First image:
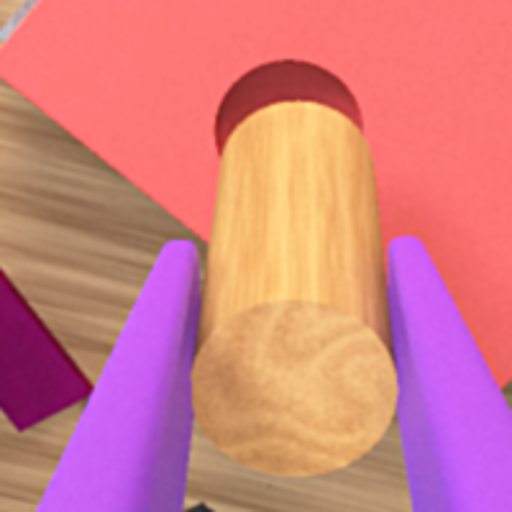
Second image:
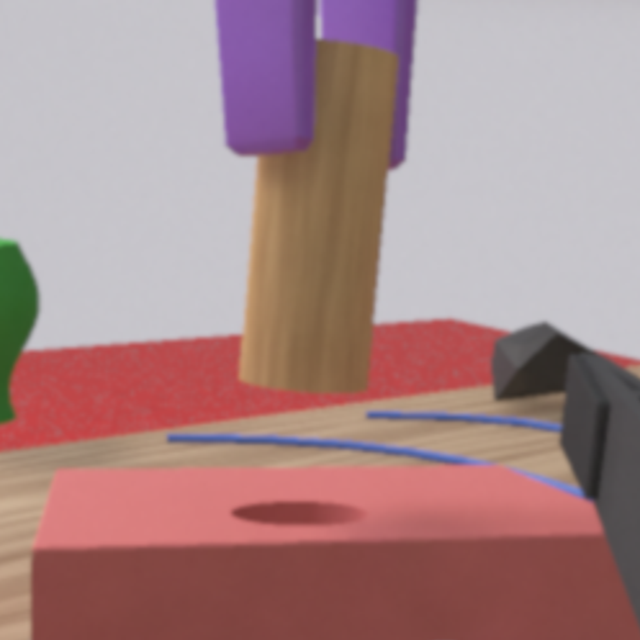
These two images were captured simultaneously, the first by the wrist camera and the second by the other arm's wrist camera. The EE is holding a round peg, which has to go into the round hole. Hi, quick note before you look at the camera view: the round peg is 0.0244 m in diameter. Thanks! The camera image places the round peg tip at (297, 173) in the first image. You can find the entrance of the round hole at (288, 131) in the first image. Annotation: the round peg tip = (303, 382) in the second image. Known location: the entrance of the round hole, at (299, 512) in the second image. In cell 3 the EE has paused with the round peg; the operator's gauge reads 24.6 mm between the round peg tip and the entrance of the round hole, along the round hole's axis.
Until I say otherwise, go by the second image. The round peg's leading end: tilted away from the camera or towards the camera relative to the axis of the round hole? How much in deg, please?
Away, 4°

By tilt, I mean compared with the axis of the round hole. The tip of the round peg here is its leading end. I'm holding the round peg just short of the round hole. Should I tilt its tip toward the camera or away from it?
Toward the camera.

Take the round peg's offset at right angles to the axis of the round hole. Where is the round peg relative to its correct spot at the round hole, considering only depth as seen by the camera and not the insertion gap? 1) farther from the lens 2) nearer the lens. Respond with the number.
1
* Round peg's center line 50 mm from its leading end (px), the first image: (294, 339)
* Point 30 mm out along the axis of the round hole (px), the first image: (288, 189)
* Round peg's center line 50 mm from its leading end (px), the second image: (327, 114)
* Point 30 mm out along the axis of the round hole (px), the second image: (302, 354)
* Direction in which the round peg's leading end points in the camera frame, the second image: [-0.09, 0.99, 0.13]
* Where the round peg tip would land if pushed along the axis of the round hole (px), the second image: (301, 511)
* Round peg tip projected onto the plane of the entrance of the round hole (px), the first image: (296, 127)
